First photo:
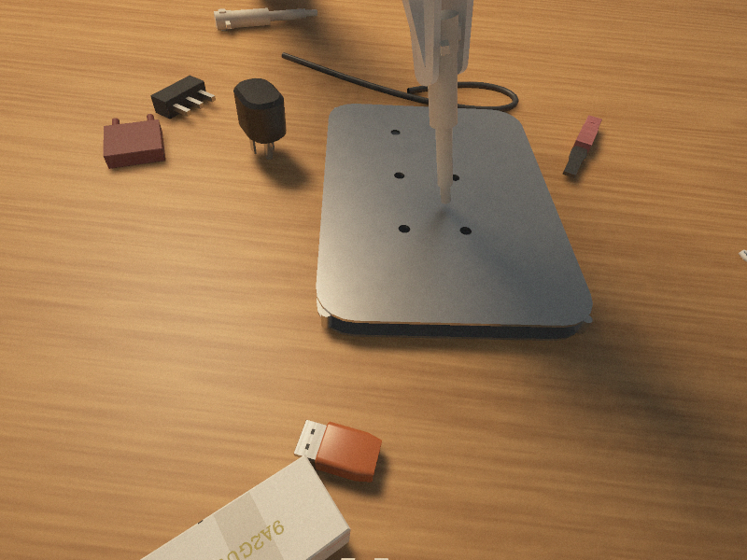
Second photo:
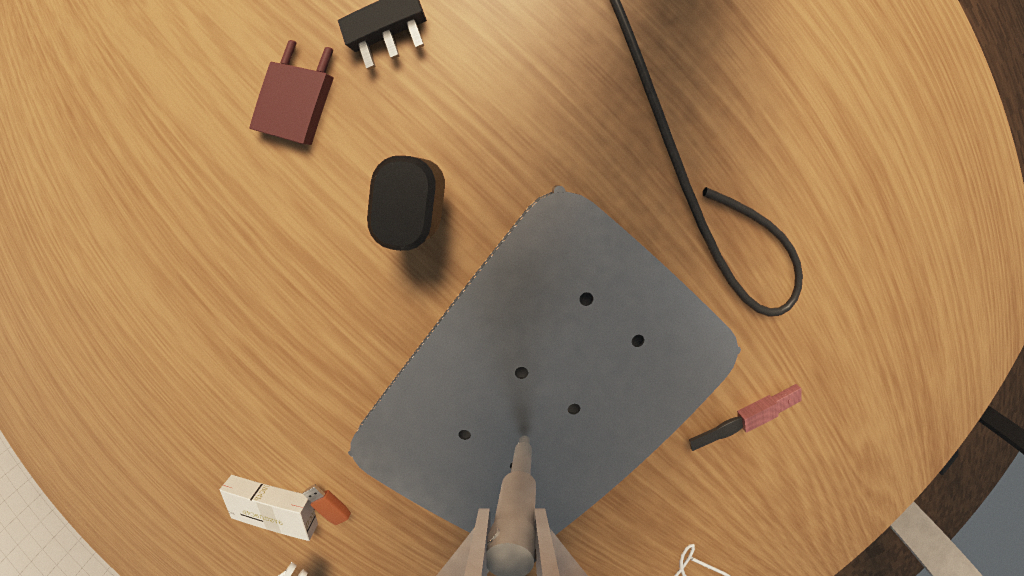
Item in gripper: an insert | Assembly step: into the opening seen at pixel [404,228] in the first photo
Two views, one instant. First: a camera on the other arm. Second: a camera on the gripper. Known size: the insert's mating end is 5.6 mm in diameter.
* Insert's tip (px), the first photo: (445, 201)
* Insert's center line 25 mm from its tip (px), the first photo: (444, 161)
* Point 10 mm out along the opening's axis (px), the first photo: (406, 214)
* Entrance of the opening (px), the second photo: (464, 434)
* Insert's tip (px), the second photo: (524, 440)
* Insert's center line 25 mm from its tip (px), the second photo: (521, 462)
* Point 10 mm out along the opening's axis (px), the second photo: (462, 446)
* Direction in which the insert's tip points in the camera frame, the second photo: [0.08, -0.05, 1.00]
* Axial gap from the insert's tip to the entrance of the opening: 0.0043 m
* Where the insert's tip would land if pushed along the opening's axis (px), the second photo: (524, 435)
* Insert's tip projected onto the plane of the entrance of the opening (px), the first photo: (444, 207)
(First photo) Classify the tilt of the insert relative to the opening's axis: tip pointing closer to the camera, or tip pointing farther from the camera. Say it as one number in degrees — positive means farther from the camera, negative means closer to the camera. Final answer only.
-4.2
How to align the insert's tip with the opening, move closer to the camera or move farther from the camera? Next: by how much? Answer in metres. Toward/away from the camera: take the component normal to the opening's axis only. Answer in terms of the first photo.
0.0237 m closer
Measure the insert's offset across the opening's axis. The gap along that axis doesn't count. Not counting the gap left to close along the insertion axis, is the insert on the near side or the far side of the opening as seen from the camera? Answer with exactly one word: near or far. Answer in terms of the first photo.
far
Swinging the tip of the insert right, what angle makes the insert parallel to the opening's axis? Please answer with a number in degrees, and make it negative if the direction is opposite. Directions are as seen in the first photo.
-12.3
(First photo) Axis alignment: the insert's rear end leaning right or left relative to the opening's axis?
Left
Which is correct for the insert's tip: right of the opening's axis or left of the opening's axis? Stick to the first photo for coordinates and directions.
Right
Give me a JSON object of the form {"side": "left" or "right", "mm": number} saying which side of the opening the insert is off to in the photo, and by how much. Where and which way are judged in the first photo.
{"side": "right", "mm": 19.2}
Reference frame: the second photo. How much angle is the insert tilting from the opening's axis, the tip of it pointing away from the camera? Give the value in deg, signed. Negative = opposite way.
11.8
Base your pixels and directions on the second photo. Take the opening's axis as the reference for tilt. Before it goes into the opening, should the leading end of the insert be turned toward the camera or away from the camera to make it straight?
toward
